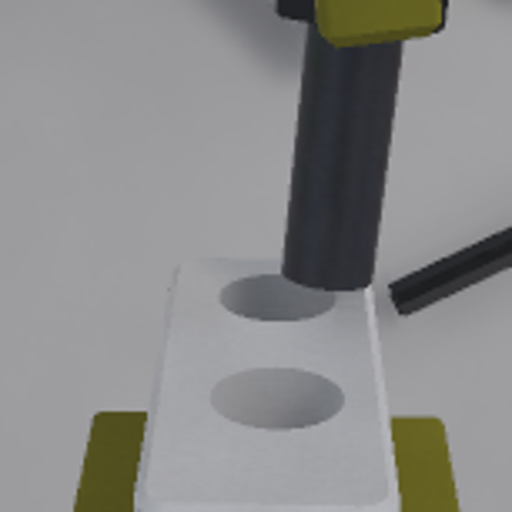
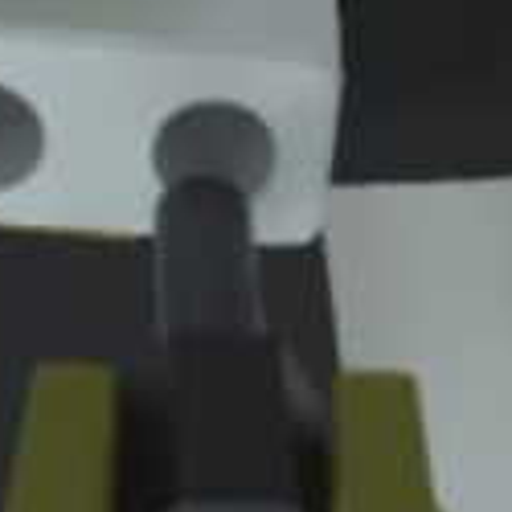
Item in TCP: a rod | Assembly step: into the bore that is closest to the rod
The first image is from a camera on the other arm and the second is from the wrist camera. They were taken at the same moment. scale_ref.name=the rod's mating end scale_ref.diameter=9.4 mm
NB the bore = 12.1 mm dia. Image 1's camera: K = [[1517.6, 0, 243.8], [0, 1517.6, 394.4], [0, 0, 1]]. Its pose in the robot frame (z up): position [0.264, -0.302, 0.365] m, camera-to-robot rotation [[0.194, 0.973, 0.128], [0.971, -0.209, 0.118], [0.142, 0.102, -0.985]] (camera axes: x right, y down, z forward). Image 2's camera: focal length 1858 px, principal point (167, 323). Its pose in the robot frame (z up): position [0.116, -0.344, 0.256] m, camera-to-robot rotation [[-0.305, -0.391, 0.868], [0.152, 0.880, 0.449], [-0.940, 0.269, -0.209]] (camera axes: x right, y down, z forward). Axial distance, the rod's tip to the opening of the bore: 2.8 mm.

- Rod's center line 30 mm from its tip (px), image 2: (218, 431)
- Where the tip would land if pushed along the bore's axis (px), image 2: (203, 199)
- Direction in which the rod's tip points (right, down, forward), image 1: [-0.09, 0.92, 0.39]
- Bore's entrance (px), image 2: (214, 156)
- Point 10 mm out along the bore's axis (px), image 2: (212, 211)
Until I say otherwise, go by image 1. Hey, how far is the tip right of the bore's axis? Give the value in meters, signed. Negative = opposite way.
0.005
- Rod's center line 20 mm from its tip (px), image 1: (350, 79)
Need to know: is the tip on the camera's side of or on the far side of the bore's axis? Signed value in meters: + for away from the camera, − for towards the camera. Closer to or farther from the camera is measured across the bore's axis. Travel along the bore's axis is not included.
-0.001
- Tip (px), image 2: (202, 215)
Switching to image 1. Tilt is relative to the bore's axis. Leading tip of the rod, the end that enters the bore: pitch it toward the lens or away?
Away
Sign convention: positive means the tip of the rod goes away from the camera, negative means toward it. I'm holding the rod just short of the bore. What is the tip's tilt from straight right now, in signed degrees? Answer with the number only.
-5
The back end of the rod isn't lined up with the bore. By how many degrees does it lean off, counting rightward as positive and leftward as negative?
+5°
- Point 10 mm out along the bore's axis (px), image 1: (279, 205)
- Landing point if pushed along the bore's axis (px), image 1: (326, 300)
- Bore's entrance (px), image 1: (277, 297)
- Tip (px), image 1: (327, 275)
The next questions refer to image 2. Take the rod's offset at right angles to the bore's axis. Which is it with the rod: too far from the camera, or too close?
Too far from the camera, 5 mm.
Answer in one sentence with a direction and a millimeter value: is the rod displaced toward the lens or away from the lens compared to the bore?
It is displaced 5 mm away from the lens.
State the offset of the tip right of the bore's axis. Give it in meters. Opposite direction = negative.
-0.001
